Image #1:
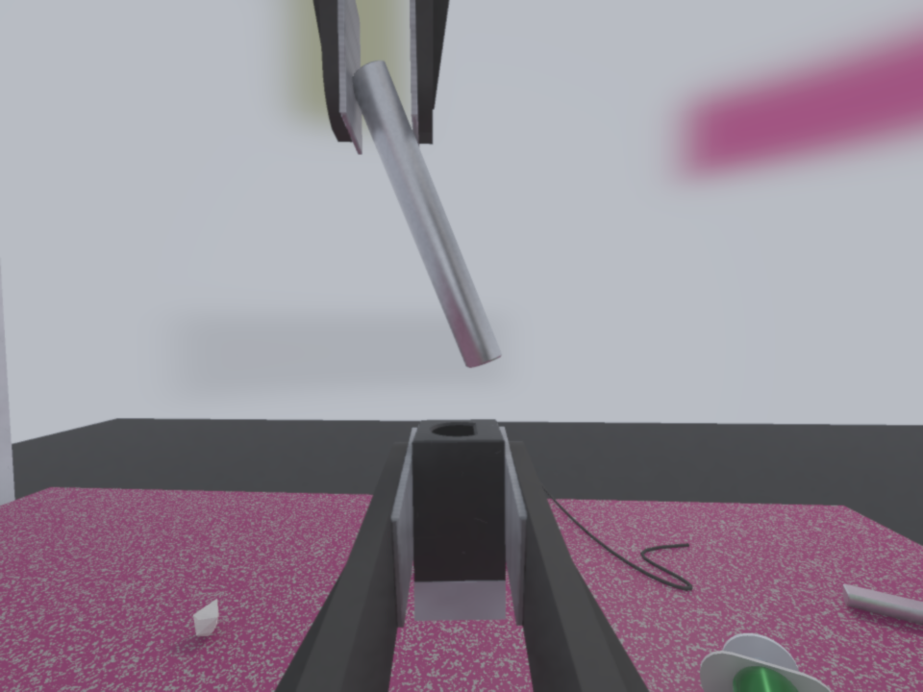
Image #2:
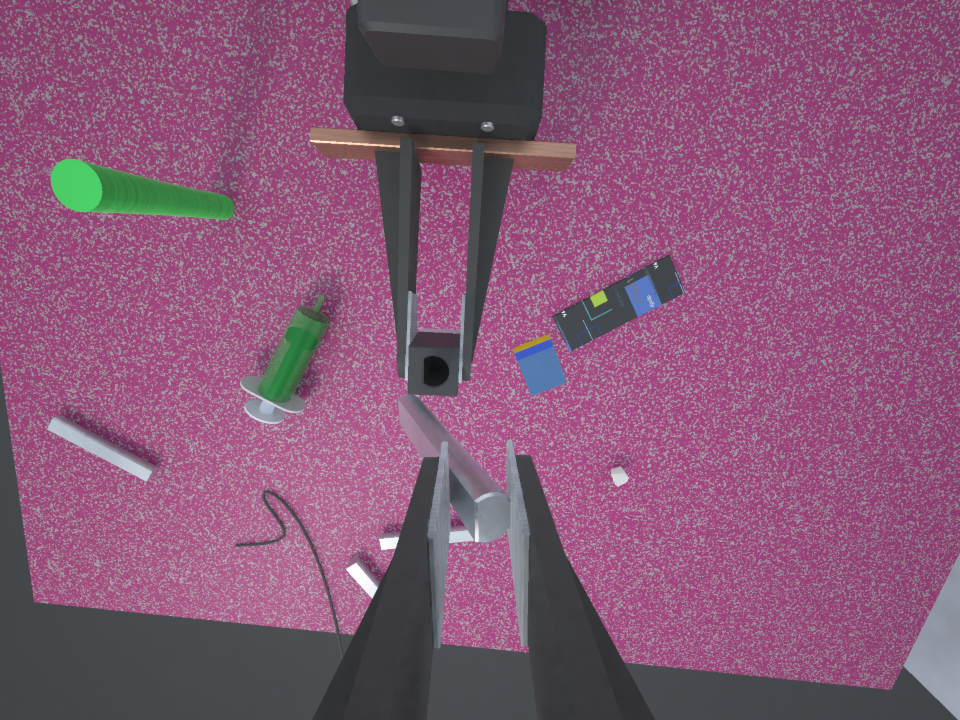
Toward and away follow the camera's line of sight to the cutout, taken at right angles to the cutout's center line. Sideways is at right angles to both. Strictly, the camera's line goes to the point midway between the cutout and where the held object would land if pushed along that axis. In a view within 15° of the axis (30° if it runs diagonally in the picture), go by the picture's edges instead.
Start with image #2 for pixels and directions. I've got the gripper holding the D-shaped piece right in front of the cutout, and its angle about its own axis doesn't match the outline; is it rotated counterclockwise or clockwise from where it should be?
It's rotated 4° counterclockwise from where it should be.
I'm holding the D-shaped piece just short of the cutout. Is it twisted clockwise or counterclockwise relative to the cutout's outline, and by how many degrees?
Counterclockwise, 4 degrees.
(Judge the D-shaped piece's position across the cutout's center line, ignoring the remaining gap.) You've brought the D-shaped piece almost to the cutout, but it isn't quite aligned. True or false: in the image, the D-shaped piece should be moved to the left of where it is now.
False
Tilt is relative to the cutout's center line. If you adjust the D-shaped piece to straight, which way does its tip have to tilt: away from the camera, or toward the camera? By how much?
Toward the camera, 10 degrees
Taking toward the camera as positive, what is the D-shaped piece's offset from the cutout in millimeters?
-13 mm
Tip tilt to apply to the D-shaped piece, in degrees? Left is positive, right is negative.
-20°
